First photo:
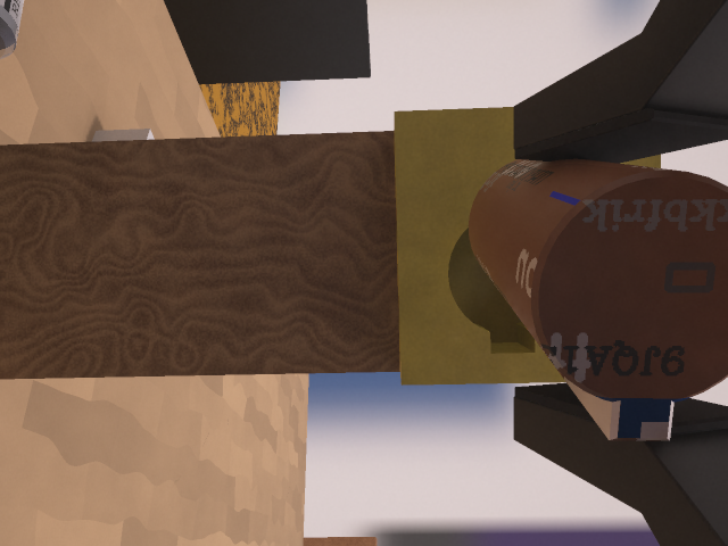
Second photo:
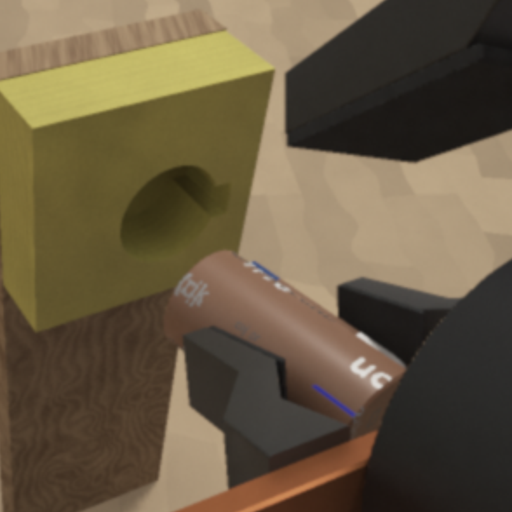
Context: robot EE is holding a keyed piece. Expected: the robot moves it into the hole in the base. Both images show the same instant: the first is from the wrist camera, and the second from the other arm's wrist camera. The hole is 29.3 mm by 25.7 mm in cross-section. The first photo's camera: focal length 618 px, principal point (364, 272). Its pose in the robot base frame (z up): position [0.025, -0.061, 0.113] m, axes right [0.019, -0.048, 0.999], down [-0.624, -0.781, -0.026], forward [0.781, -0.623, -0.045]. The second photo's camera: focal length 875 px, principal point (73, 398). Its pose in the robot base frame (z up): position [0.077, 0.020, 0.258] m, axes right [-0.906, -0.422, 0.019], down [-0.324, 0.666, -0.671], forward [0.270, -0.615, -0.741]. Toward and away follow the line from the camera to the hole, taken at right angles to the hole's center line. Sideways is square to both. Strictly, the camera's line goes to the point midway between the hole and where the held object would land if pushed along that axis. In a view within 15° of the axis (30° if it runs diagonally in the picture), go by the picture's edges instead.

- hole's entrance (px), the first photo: (510, 273)
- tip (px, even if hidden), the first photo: (537, 225)
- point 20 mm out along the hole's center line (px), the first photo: (533, 273)
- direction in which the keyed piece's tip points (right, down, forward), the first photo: [0.03, -0.22, 0.98]
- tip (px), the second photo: (201, 296)
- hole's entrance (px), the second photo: (169, 215)
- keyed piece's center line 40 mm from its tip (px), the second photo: (352, 408)
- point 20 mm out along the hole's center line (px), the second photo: (216, 265)
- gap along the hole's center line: 0.027 m
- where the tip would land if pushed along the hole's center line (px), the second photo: (138, 226)
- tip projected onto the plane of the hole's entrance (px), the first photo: (506, 234)

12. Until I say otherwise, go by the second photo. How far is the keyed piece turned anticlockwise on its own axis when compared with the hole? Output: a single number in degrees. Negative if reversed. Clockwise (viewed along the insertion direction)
-2

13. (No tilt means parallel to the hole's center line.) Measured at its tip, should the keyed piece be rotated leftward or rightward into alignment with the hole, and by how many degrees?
Rightward, 10°

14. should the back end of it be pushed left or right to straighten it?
left

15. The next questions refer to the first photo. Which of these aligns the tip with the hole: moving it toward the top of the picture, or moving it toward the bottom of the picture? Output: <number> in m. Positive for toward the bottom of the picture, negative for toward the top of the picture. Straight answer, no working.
0.008

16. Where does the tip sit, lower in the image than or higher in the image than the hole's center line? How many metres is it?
higher, 0.008 m

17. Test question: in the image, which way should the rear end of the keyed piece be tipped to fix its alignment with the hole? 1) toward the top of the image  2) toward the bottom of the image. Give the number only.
1

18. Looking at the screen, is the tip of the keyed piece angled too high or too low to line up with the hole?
Too high
